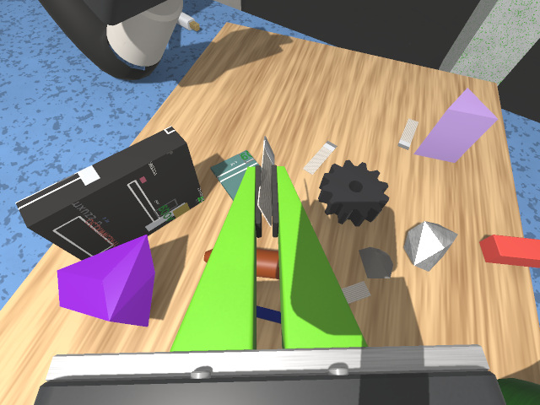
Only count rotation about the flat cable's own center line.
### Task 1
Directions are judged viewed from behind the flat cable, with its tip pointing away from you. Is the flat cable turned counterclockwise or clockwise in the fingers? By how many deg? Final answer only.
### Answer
counterclockwise, 22°

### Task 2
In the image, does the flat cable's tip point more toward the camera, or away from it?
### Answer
away
